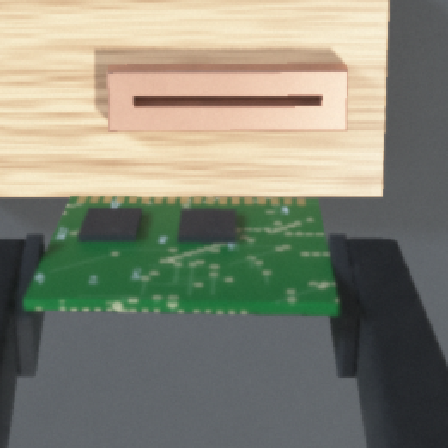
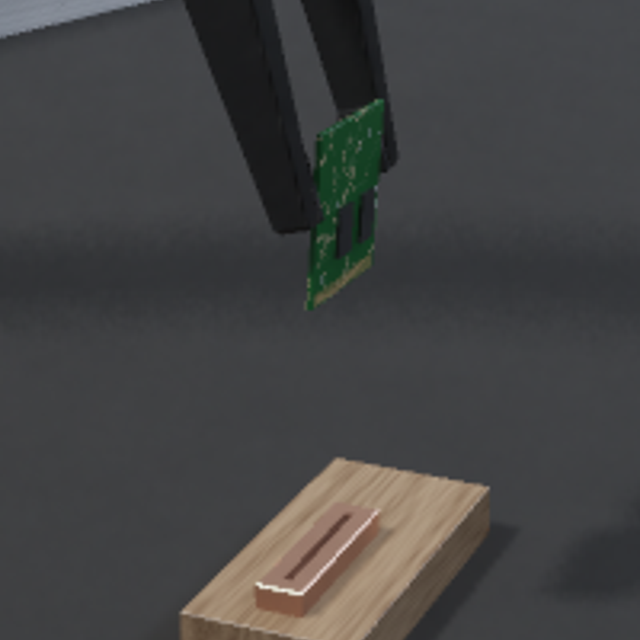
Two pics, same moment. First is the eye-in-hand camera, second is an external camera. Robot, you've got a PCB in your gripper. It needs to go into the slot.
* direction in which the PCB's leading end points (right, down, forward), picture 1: [0.08, -0.19, 0.98]
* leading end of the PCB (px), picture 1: (193, 201)
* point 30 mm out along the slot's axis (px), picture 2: (319, 442)
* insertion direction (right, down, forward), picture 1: [0.03, -0.23, 0.97]
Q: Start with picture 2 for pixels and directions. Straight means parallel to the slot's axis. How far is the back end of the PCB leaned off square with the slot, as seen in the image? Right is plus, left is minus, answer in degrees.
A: 3°
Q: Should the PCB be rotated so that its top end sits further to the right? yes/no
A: no
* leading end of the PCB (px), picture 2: (340, 287)
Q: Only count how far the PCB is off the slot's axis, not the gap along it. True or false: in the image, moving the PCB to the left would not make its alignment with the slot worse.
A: True
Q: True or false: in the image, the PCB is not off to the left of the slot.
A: True
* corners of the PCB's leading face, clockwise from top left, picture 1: (71, 195), (317, 197), (317, 207), (71, 204)
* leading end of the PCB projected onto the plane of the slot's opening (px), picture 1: (191, 90)
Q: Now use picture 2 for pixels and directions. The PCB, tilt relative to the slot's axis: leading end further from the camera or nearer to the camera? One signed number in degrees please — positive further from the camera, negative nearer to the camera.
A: -1
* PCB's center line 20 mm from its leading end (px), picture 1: (188, 241)
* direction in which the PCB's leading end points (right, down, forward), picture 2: [-0.08, 0.95, 0.29]
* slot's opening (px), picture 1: (227, 101)
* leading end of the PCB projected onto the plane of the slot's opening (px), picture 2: (339, 534)
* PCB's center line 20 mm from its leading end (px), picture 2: (344, 214)
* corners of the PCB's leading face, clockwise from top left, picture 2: (305, 310), (366, 265), (372, 266), (311, 311)
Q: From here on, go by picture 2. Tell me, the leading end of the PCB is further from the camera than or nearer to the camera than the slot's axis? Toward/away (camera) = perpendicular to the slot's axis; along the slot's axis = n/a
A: further
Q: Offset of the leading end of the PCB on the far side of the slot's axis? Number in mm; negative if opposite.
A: +6.0
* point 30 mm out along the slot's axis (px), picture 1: (232, 141)
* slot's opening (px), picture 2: (319, 545)
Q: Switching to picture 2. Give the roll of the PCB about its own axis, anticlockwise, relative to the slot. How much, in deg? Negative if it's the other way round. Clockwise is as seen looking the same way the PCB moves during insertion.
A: 0
